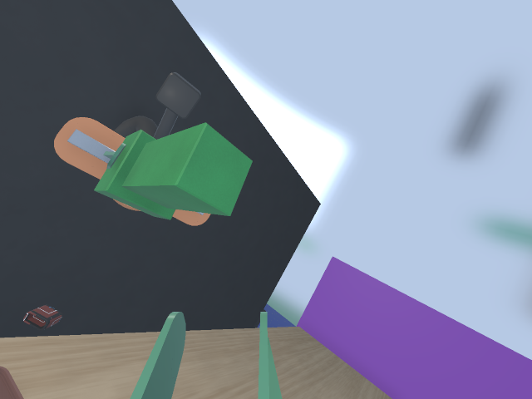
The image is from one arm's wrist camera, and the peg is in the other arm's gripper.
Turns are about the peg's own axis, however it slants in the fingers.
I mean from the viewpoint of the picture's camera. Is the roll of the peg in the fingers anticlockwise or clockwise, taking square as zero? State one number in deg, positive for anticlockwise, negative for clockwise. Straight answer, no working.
4
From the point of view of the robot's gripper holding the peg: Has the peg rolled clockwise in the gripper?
Yes
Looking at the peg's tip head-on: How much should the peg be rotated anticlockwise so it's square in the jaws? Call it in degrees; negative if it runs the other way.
-4
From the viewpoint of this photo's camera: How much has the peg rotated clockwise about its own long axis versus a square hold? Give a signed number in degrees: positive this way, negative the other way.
-4
